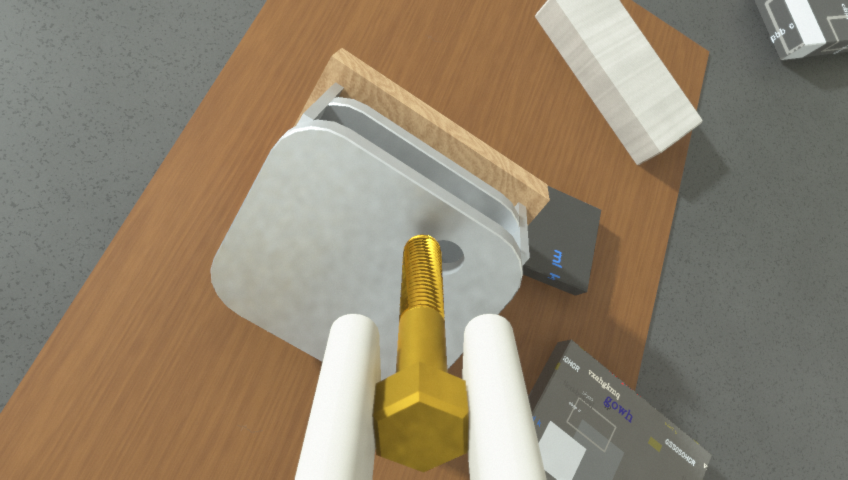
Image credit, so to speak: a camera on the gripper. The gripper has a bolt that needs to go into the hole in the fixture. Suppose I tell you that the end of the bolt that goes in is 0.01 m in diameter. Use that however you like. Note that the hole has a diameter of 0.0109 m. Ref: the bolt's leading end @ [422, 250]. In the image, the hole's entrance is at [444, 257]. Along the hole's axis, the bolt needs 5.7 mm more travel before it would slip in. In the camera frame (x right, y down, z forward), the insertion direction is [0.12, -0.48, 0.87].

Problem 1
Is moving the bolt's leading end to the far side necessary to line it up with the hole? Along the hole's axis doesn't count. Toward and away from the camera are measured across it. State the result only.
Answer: Yes
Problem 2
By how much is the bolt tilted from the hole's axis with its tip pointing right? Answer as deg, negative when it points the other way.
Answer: -7
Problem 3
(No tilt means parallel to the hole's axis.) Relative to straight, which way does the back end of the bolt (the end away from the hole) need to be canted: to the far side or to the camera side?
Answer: Far side
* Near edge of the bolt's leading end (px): [425, 234]
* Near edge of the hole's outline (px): [448, 240]
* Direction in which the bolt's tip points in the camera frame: [0.00, -0.46, 0.89]
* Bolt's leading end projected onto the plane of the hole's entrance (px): [424, 240]
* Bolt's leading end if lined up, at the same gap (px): [442, 268]
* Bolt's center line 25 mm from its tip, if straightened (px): [408, 306]
